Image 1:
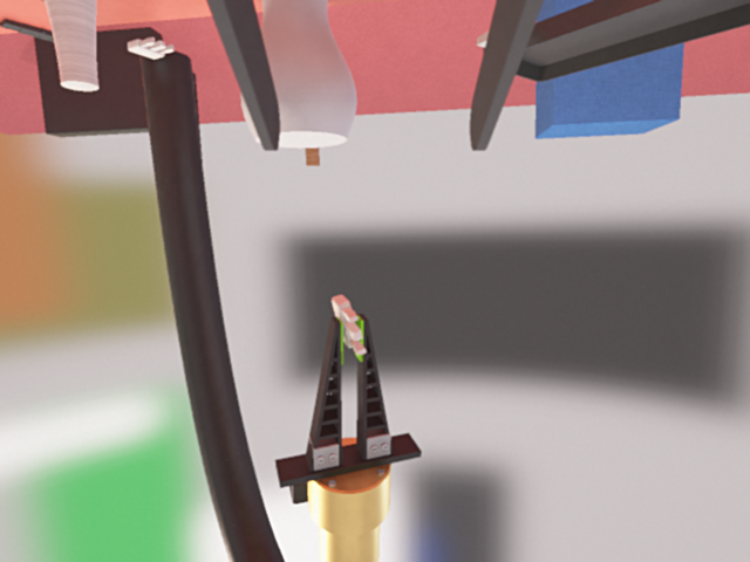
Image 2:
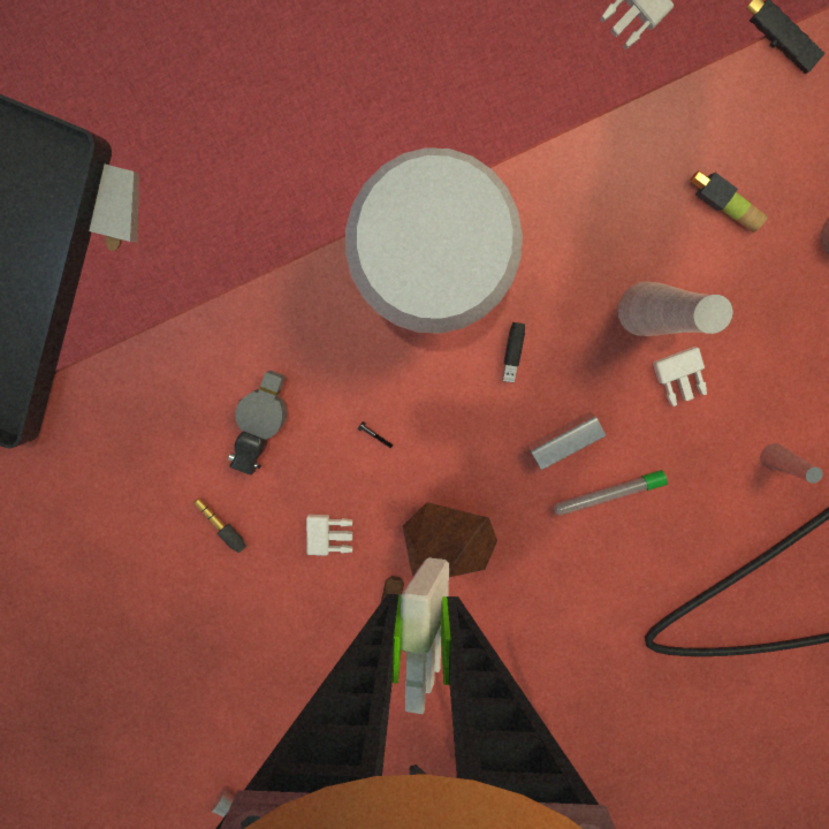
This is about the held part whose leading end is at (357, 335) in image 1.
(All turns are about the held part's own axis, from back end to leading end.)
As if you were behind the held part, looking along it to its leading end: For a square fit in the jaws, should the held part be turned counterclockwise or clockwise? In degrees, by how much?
13° counterclockwise
